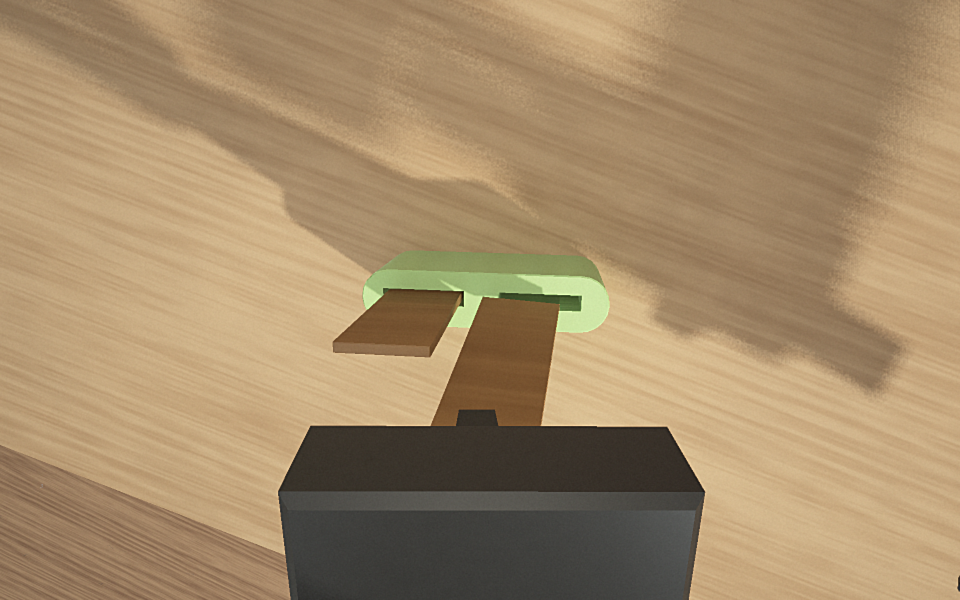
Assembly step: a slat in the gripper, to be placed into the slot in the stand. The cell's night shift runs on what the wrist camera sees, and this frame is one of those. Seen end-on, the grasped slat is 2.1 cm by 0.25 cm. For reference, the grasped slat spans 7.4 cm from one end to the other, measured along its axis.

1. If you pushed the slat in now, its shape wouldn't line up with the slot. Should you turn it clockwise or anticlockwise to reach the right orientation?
Turn it anticlockwise.

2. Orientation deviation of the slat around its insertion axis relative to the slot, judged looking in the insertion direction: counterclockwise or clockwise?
clockwise

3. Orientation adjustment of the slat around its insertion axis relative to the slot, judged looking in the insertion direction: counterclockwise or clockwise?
counterclockwise

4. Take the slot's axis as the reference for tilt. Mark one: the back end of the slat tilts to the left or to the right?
left

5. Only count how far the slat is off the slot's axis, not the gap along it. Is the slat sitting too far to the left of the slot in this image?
Yes

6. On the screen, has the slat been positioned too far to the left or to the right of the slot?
It has been positioned too far to the left.

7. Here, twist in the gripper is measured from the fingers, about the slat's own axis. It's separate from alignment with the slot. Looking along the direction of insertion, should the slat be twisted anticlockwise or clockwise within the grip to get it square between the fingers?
anticlockwise

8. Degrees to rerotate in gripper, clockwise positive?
-2°

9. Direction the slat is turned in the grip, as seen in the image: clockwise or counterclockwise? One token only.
clockwise

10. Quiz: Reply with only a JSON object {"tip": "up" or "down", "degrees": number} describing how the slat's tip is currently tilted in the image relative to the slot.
{"tip": "up", "degrees": 13}

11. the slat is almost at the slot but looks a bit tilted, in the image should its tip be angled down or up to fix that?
its tip should be angled down.
